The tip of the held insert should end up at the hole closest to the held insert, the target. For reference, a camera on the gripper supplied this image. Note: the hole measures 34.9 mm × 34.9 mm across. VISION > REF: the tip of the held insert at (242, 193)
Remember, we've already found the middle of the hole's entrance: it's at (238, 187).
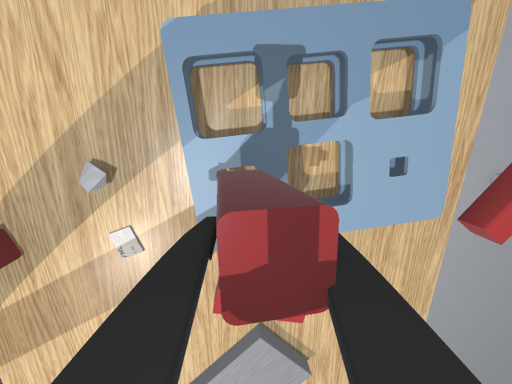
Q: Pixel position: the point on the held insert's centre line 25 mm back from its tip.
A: (246, 202)
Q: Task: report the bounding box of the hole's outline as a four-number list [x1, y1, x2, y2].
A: [215, 164, 260, 208]
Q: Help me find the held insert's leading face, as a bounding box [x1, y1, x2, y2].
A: [216, 169, 265, 218]
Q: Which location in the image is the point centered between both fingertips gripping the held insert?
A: (260, 219)
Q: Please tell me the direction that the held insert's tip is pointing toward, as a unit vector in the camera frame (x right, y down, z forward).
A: [-0.17, -0.20, 0.97]
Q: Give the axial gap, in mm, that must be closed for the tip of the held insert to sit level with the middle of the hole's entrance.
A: Hard to tell when looking along the axis: roughly 21 to 41 mm. A look from the side would settle it.
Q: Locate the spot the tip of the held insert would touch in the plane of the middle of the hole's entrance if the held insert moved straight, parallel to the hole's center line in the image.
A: (241, 184)
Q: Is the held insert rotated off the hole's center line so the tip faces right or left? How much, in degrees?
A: 4.4° left
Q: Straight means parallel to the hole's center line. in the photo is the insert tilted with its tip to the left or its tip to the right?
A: left
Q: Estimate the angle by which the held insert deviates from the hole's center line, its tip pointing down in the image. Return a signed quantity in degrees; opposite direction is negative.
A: 3.8
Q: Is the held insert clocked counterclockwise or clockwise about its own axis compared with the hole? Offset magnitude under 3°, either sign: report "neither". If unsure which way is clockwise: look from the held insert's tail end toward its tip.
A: clockwise
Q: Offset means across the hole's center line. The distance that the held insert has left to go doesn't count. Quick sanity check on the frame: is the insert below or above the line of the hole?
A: Above
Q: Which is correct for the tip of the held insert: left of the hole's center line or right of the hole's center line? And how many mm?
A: 2 mm right
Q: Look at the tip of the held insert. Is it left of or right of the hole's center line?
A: right
